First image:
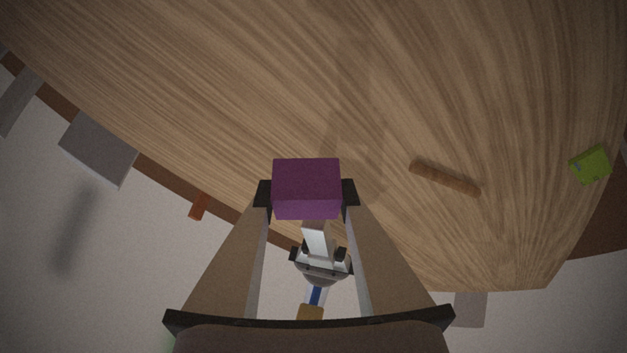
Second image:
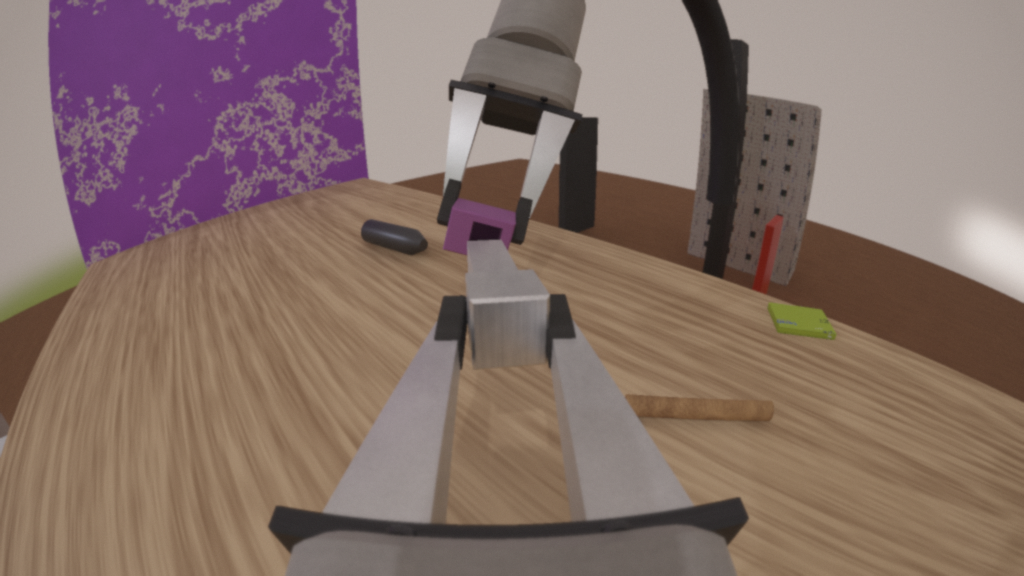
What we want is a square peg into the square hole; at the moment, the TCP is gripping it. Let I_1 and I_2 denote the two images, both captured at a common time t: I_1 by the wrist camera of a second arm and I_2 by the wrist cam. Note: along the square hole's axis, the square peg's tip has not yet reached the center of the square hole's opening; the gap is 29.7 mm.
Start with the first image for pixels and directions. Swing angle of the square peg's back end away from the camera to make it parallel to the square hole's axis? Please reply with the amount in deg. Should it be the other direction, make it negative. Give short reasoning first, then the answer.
Tip at [314, 219]
50 mm back along its center line: [320, 244]
If it were straight, that would be at [313, 239]
The difference has a component of 4.9 px toward the camera
At about 1.06 px/mm, that's 4.9 / 1.06 = 4.6 mm
Its back end leans asin(4.6 / 50) = 5° that way, so its tip points away from the camera
Answer: +5
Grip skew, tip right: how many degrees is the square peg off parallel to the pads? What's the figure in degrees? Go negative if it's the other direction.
-7
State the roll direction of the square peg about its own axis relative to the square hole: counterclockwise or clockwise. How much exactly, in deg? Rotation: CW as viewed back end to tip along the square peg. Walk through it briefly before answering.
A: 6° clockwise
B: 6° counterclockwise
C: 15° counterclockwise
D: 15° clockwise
Across its tip, its midline runs from [304, 217] to [324, 220]
Matched to the square hole, that would run from [303, 219] to [325, 218]
So it's rolled about 15° counterclockwise
Answer: C
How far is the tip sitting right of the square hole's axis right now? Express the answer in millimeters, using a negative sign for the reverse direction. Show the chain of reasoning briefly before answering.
Tip at [314, 219], square hole at [312, 200]
Gap along the axis ≈ 29.7 mm
Pushed straight in, it lands at [315, 201]
Its miss has a component of 3.2 px right
Scale that way ≈ 1.63 px/mm
Offset = 3.2 / 1.63 = 2.0 mm
Answer: +2.0
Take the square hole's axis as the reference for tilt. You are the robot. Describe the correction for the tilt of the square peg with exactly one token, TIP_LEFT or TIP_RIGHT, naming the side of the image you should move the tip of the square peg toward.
TIP_RIGHT
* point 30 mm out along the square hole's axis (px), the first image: [311, 218]
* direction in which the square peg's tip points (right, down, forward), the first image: [-0.12, -0.60, -0.79]
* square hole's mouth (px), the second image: [484, 239]
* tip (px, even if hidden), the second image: [484, 256]
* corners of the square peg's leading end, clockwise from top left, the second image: [468, 242], [499, 240], [500, 270], [469, 272]
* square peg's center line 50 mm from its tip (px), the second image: [496, 292]
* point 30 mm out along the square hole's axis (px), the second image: [480, 256]
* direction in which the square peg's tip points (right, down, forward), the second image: [-0.15, -0.34, 0.93]
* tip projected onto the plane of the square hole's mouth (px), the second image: [488, 239]
